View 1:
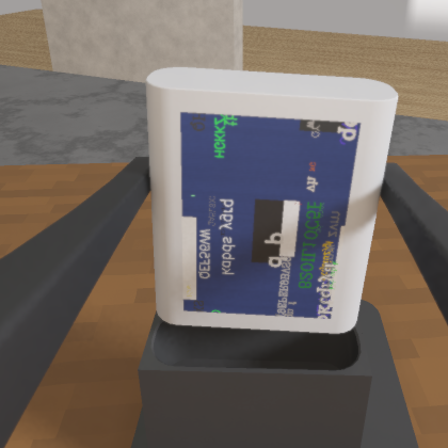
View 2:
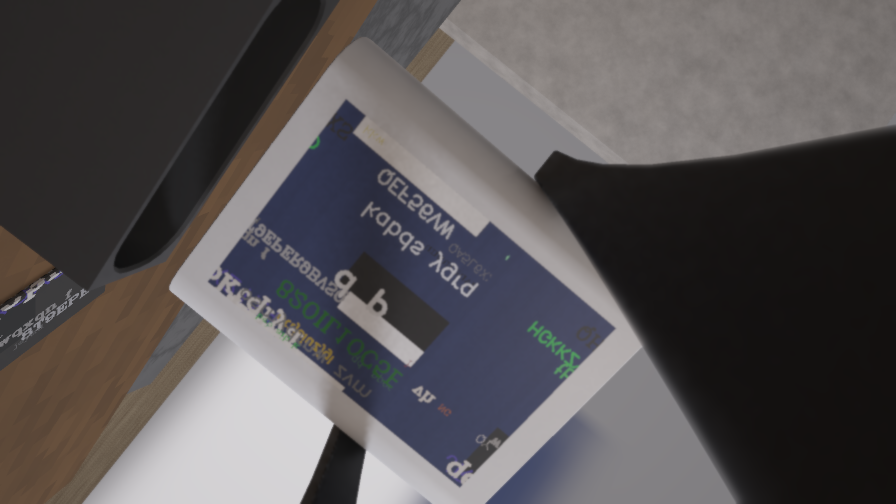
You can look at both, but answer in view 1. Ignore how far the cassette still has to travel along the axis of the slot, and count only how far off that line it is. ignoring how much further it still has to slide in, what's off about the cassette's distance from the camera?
it's too far

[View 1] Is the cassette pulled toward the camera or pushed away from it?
pushed

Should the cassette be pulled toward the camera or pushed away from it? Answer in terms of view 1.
pulled

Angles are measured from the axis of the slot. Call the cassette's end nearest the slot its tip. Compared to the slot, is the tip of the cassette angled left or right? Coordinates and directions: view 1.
Left.
